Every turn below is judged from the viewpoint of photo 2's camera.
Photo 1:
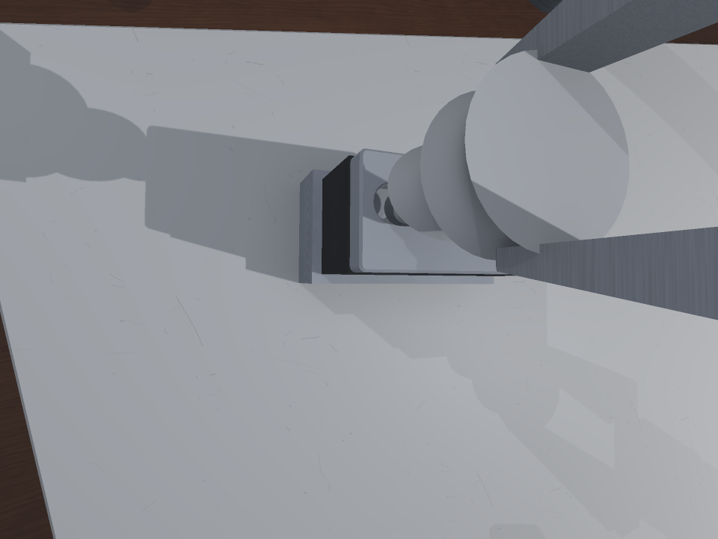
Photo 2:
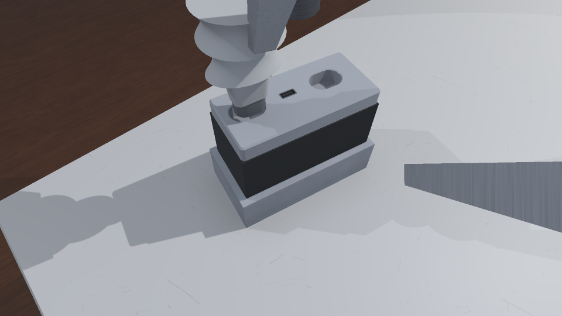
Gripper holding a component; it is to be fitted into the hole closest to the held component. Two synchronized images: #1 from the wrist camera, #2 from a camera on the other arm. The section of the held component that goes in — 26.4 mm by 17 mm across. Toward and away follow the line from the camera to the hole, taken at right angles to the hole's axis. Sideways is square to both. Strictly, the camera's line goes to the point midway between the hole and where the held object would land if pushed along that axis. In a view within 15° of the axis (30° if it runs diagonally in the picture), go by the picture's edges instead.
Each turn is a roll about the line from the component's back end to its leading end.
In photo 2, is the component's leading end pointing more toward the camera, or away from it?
Away
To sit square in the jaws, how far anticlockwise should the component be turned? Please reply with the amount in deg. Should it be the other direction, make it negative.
0.0
